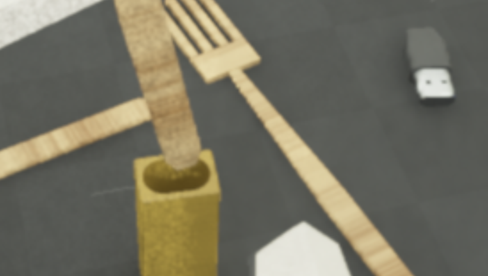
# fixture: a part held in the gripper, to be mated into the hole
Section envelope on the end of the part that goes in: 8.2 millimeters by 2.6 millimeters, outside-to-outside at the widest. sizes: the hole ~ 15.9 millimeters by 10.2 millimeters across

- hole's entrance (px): [176, 174]
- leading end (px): [185, 164]
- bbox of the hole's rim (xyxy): [142, 156, 210, 194]
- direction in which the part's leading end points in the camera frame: [0.14, 0.55, 0.82]
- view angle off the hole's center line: 38°
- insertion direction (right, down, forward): [-0.01, 0.67, 0.75]
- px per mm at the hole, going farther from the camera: 3.4
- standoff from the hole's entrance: 9.2 mm
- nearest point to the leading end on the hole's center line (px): [176, 149]
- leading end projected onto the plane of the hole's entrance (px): [185, 189]
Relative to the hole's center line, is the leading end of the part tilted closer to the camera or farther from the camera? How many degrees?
farther, 8°
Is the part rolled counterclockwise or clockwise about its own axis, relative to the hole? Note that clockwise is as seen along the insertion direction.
counterclockwise
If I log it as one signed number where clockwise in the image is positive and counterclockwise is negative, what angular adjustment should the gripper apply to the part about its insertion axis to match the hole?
6°
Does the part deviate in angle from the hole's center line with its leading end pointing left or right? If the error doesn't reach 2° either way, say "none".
right
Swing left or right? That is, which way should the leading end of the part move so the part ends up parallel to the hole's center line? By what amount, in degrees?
left, 9°
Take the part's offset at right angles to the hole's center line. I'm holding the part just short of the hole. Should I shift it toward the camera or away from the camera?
I should shift it away from the camera.
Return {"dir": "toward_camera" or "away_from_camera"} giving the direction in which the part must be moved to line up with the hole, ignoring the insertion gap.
{"dir": "away_from_camera"}
